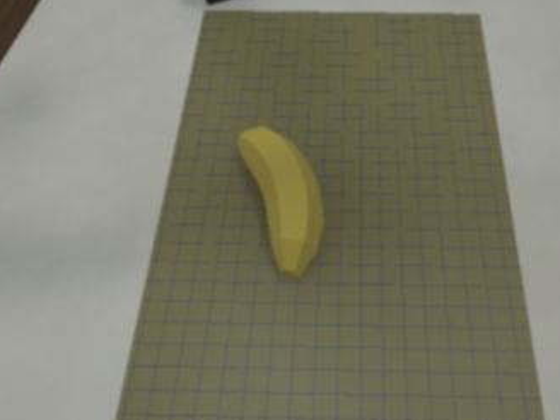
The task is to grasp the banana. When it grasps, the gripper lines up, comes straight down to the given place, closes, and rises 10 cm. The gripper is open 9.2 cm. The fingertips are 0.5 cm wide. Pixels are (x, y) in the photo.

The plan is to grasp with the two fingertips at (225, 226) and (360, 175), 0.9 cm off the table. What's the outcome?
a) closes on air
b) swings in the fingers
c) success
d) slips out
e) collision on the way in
c
